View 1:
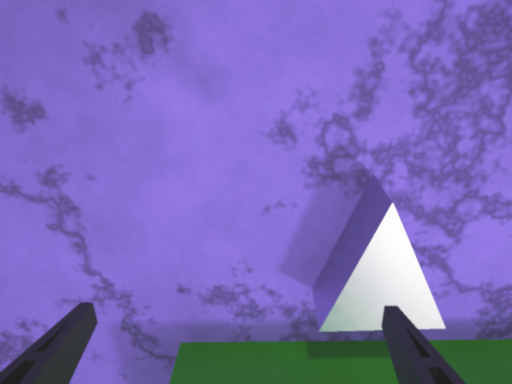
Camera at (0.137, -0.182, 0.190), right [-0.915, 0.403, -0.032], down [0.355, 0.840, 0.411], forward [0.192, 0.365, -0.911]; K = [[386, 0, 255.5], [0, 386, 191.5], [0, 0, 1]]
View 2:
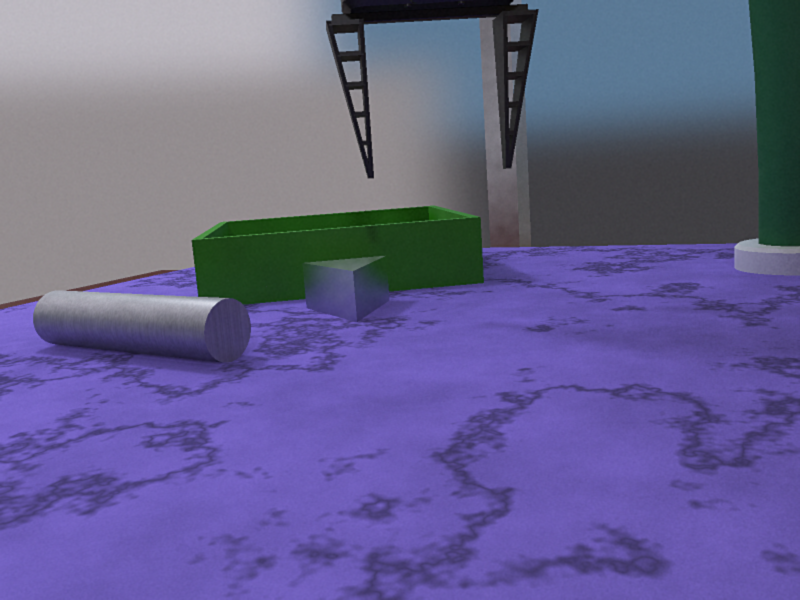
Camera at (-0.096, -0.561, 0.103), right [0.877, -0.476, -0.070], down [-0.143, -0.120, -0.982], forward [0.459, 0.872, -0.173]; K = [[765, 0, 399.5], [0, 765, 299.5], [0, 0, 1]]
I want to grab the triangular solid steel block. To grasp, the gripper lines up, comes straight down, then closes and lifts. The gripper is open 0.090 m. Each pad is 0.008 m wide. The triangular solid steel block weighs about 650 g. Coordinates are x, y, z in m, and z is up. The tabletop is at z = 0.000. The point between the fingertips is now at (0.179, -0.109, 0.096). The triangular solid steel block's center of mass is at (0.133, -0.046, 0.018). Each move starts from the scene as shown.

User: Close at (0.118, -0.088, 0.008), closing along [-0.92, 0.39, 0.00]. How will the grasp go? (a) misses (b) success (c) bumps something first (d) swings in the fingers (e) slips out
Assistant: e

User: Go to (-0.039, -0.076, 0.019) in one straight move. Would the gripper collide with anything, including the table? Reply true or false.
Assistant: true

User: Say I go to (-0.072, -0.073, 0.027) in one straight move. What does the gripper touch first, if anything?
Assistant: The steel rod
